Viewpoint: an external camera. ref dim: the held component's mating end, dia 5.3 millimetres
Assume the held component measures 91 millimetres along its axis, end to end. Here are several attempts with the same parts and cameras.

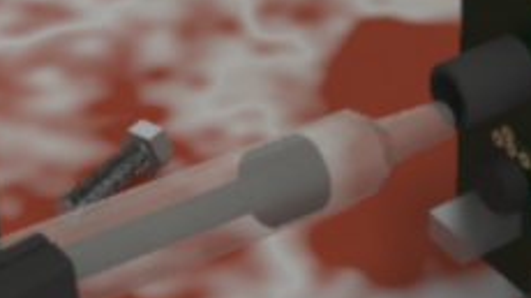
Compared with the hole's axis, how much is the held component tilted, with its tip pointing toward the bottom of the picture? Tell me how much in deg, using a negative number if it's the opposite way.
3

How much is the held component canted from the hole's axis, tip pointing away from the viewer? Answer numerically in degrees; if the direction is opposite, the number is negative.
4

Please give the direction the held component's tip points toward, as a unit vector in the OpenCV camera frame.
[0.74, -0.27, 0.62]

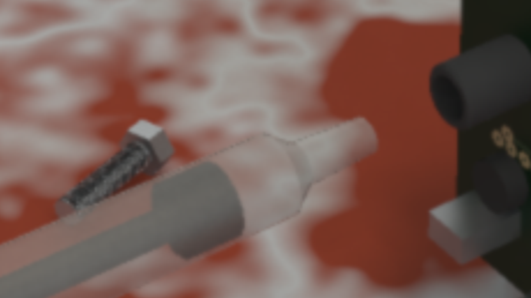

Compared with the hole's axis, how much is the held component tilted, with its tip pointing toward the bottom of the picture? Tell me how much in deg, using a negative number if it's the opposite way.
0

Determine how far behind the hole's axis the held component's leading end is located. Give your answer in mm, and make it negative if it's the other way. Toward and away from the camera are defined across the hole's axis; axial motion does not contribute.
0.0

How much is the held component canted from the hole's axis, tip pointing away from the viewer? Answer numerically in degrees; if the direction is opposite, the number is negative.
0

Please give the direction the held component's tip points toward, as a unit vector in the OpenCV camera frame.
[0.76, -0.33, 0.56]

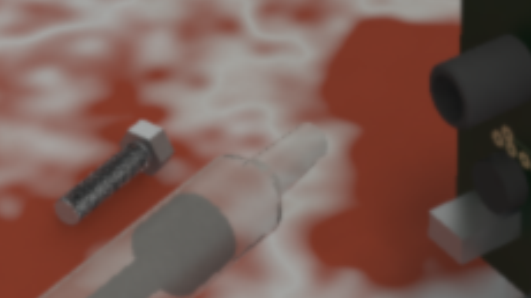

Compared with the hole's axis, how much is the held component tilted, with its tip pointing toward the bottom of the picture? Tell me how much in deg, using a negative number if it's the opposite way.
-12

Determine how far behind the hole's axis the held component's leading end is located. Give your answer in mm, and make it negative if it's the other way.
-2.0

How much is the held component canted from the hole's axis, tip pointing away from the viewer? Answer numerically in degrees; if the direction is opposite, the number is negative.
15

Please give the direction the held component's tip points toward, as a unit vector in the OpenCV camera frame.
[0.51, -0.45, 0.74]
